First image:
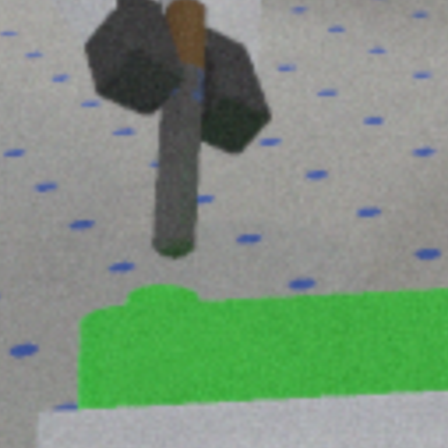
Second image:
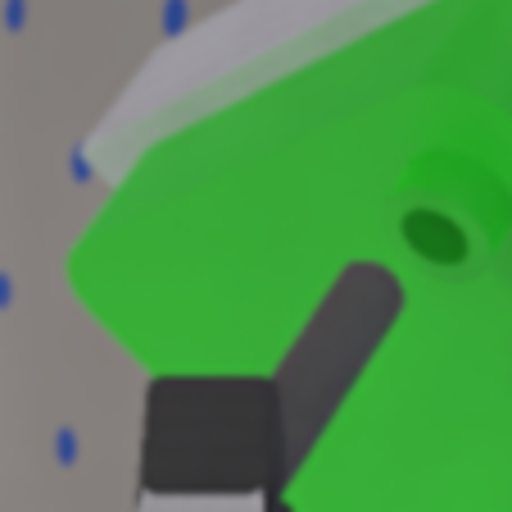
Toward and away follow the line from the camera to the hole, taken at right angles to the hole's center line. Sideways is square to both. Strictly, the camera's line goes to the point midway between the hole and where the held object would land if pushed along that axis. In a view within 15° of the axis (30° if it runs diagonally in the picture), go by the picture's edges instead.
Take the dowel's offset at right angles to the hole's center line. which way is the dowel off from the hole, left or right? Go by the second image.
left
